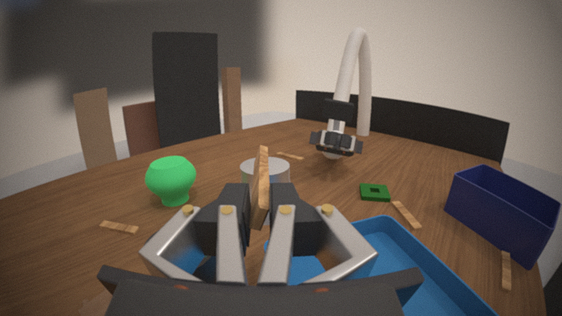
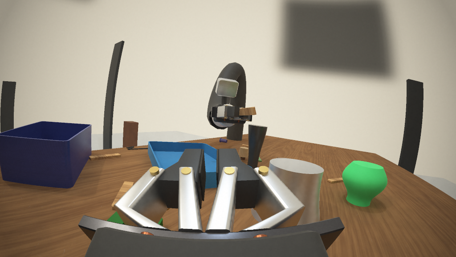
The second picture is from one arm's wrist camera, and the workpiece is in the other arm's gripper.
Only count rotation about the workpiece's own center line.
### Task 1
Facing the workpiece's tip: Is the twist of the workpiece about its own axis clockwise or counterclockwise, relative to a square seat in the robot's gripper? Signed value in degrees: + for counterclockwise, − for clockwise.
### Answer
20
